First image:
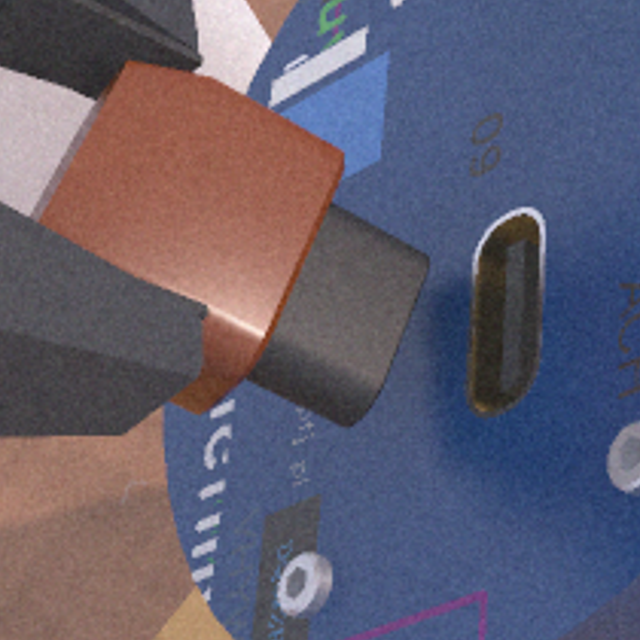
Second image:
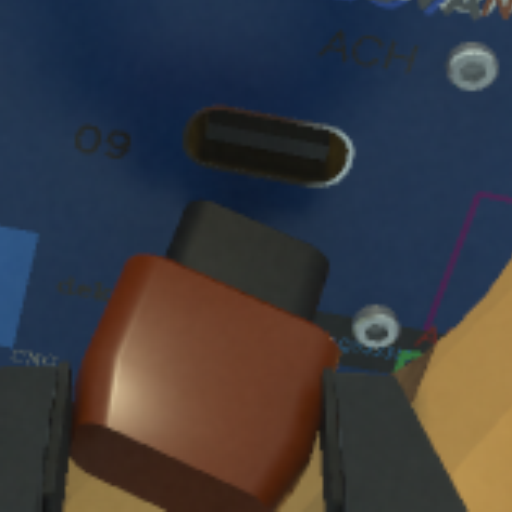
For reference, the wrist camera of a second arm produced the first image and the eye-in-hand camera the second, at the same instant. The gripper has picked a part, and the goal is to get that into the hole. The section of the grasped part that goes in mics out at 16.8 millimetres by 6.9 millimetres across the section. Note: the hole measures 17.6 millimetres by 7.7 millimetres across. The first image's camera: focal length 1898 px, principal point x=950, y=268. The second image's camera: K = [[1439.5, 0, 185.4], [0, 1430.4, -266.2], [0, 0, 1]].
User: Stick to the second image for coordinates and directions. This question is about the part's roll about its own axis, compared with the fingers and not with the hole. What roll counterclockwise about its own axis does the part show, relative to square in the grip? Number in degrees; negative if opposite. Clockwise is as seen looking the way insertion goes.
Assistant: -12
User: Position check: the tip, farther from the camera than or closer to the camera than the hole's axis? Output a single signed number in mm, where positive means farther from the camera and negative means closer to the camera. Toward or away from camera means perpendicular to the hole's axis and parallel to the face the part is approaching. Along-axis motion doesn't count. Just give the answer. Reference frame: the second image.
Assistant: 9.5
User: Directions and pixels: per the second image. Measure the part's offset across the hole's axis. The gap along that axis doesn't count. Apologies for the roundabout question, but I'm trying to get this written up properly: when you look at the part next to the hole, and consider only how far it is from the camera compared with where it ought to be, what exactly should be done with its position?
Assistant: Move it closer to the camera
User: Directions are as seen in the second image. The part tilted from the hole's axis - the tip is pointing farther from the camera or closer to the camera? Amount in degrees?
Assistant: Closer, 10 degrees
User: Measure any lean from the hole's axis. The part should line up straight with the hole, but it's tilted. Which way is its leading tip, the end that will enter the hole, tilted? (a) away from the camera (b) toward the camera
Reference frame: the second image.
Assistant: b
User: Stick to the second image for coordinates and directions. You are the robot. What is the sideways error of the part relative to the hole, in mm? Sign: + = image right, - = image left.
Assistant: -1.5 mm
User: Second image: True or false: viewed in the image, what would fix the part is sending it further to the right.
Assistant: True
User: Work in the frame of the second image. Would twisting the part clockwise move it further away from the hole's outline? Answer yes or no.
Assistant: Yes
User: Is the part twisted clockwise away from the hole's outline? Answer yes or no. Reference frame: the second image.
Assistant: Yes
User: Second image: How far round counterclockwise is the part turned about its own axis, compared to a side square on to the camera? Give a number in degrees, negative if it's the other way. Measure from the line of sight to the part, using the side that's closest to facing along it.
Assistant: -2
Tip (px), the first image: x=389, y=340
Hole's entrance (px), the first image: x=505, y=310
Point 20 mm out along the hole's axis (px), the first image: x=303, y=220
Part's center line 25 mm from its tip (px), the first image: x=101, y=190
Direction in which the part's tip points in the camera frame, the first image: [0.76, 0.48, 0.44]
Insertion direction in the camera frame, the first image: [0.58, 0.35, 0.73]
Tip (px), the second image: x=256, y=239
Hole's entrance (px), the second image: x=267, y=147
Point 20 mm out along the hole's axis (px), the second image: x=272, y=286
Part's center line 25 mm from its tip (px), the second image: x=178, y=452
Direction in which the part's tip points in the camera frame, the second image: [0.33, -0.54, 0.77]
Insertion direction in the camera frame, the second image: [0.03, -0.41, 0.91]
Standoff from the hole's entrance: 3.9 mm
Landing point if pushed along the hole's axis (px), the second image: x=255, y=214
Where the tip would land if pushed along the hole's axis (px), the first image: x=426, y=355
